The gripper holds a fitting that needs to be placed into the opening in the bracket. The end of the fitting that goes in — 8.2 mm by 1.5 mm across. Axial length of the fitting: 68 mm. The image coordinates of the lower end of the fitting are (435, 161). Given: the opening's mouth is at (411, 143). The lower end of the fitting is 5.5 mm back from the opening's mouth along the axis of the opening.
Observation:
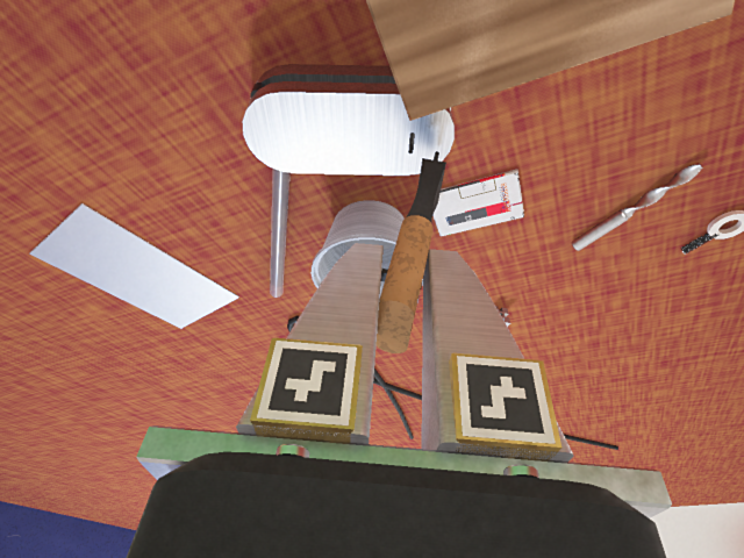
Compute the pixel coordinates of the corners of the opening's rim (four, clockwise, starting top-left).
(409, 132), (415, 132), (413, 153), (408, 153)
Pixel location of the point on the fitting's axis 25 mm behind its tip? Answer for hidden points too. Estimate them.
(423, 210)
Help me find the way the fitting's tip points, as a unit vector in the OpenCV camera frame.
[0.24, -0.74, 0.63]
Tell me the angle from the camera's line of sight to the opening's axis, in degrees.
35
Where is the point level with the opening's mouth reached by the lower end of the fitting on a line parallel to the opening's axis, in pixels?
(434, 151)
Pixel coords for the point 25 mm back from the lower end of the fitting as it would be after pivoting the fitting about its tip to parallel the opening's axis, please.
(441, 213)
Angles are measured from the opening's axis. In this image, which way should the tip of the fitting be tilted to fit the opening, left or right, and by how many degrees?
Left, 12 degrees
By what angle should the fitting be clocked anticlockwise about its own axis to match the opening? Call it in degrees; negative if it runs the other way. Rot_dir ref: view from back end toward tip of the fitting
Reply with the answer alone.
2
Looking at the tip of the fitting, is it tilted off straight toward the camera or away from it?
Away
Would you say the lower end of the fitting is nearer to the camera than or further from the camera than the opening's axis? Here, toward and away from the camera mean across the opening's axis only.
further
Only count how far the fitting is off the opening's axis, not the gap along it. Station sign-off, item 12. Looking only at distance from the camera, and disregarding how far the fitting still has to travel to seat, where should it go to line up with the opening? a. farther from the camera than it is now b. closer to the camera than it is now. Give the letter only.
b
